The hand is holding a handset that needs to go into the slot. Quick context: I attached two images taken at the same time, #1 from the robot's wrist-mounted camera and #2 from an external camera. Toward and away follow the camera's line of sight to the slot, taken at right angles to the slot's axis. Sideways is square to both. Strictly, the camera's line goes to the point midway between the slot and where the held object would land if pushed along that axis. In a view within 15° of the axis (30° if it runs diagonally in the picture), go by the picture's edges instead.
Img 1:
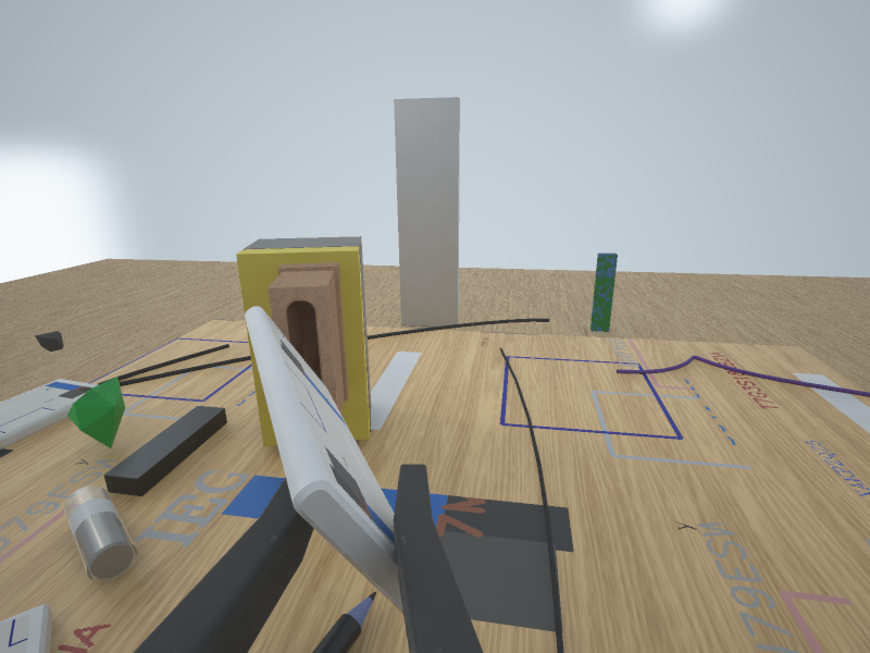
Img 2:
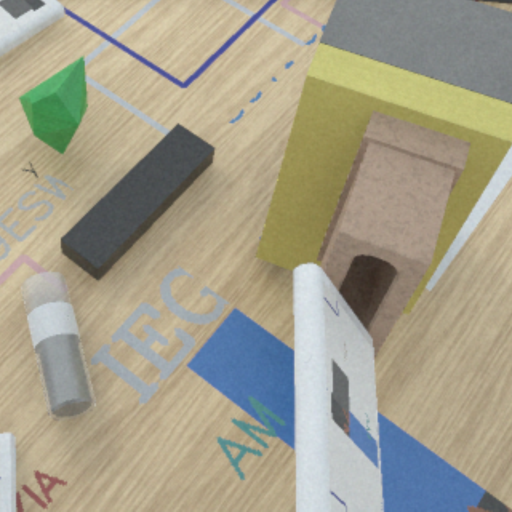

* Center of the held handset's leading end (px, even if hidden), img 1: [288, 355]
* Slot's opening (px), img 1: [305, 363]
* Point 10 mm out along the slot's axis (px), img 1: [302, 371]
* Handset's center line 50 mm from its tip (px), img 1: [308, 401]
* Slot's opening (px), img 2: [355, 306]
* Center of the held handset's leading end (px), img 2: [335, 303]
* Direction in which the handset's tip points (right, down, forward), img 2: [0.10, -0.80, 0.59]
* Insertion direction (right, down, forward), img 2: [0.40, -0.73, 0.55]
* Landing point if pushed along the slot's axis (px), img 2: [339, 289]
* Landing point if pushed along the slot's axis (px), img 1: [290, 350]
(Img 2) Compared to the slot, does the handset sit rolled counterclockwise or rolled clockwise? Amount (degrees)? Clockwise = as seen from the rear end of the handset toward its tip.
Counterclockwise, 29.5°
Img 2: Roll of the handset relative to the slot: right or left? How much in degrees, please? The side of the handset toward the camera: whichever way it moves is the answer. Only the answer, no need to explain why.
Left, 29.5°
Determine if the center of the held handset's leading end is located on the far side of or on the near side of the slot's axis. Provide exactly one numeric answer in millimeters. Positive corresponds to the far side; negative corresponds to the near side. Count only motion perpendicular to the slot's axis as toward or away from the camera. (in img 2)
-7.1
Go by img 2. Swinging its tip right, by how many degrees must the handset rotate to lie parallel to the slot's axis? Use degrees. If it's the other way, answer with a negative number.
17.6
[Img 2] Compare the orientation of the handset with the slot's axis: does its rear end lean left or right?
Right
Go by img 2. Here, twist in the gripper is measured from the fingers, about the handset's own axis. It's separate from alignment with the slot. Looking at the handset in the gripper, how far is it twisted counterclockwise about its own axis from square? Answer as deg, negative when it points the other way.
29.2
